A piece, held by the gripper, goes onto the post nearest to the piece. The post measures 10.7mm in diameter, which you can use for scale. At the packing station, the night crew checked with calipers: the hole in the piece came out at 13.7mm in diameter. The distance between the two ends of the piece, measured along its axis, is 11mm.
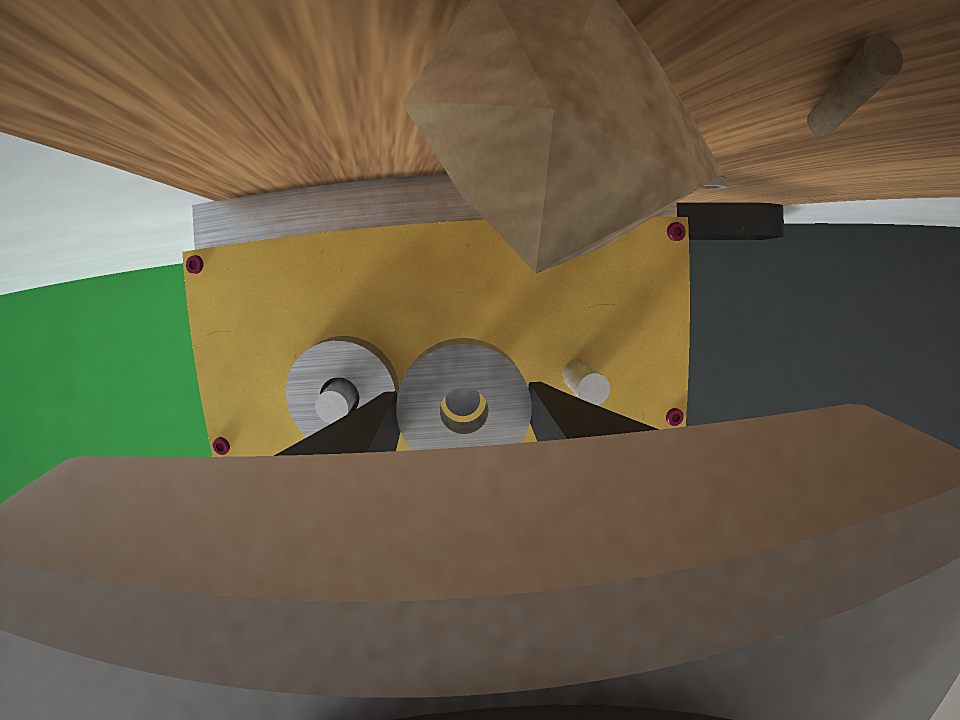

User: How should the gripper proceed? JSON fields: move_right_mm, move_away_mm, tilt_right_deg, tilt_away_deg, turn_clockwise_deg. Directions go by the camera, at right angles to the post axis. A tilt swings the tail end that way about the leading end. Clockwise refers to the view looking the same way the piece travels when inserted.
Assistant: {"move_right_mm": -0.2, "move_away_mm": 0.3, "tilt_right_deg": 0, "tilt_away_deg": 0, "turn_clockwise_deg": 0}

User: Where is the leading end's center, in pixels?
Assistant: (463, 400)

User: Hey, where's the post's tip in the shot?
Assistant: (462, 399)

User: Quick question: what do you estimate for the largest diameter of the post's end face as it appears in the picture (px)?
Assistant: 35 px

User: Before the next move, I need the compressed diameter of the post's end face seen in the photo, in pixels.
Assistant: 33 px

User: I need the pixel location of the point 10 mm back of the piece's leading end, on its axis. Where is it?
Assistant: (464, 410)

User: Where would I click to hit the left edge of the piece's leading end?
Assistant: (400, 404)

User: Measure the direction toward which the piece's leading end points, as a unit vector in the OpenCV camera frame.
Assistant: [-0.05, -0.20, 0.98]

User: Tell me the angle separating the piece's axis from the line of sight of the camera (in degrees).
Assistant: 16°

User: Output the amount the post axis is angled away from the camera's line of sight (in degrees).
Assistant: 16°

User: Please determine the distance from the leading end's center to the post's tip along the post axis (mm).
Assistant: 2 mm

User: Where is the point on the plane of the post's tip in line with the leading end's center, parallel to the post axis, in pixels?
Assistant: (463, 398)

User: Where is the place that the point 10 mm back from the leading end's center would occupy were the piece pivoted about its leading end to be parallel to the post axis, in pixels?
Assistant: (464, 410)

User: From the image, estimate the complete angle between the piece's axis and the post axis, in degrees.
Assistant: 0°
